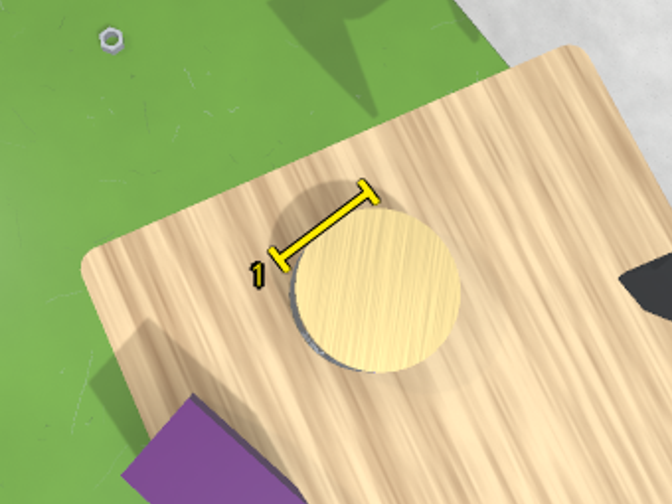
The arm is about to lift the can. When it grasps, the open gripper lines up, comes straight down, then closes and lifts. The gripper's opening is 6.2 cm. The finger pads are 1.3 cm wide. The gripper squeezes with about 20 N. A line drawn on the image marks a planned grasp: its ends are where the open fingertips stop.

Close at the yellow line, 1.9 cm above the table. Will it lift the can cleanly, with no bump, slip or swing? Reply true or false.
false
